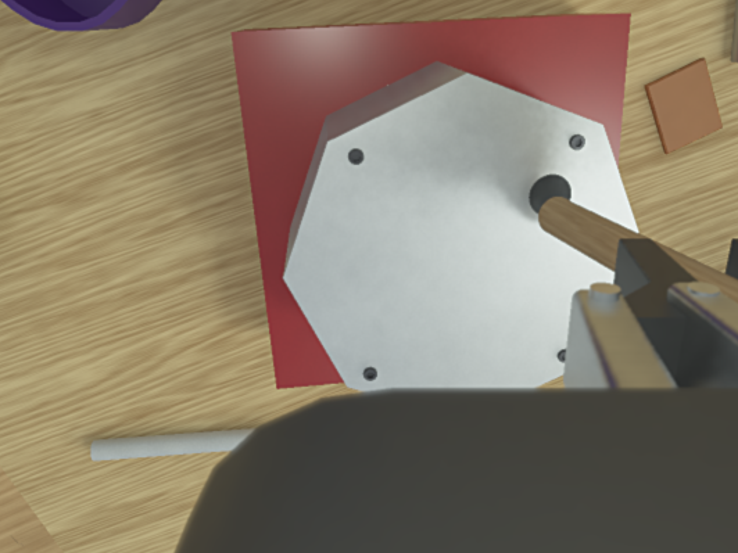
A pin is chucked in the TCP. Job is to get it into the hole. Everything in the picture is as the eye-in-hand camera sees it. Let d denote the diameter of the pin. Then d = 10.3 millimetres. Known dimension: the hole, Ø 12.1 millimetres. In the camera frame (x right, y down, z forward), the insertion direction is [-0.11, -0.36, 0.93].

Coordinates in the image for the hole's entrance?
[550, 195]

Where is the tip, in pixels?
[554, 214]

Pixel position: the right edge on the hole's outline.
[571, 195]

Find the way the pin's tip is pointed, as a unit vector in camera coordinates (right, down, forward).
[-0.30, -0.34, 0.89]

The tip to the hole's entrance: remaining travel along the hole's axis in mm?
5 mm

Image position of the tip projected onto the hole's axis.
[556, 200]

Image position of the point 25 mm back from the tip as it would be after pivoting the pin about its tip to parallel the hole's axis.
[590, 245]

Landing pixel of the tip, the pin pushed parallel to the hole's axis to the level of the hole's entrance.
[547, 209]

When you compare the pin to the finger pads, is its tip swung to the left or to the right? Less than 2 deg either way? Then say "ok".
left

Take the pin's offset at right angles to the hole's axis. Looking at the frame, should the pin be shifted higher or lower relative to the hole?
Higher

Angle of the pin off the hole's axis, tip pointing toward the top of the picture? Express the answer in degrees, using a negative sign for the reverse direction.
0

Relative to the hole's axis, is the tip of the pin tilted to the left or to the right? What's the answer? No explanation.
left

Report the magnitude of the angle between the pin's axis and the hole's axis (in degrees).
11 deg
